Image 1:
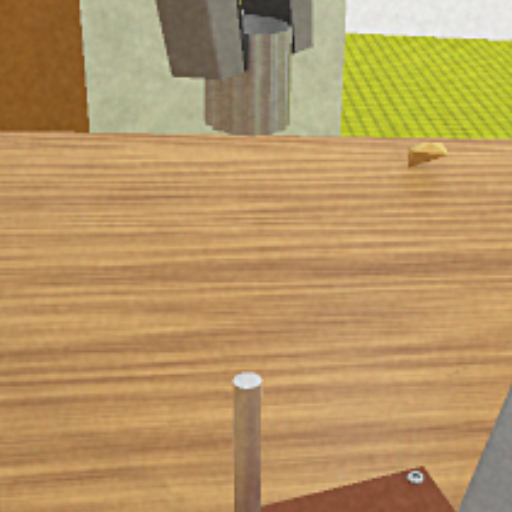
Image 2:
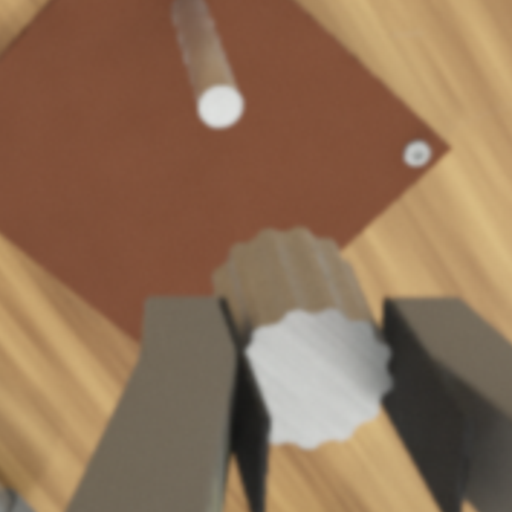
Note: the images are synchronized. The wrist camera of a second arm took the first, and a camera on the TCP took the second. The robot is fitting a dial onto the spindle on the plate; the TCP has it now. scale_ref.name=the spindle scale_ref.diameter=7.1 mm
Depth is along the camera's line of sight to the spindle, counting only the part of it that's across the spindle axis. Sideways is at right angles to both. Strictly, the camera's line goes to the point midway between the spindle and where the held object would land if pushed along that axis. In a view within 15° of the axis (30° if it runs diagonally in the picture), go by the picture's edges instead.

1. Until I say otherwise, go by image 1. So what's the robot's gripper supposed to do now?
It's lined up and straight, so push it straight on.
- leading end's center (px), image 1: [247, 122]
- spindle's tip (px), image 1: [247, 380]
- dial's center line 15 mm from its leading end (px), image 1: [247, 55]
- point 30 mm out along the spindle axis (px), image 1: [247, 277]
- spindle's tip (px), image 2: [220, 106]
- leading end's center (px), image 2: [281, 292]
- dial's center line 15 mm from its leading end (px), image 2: [301, 350]
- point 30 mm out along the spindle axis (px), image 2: [243, 175]
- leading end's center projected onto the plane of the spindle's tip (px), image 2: [220, 106]
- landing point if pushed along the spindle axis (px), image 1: [246, 380]
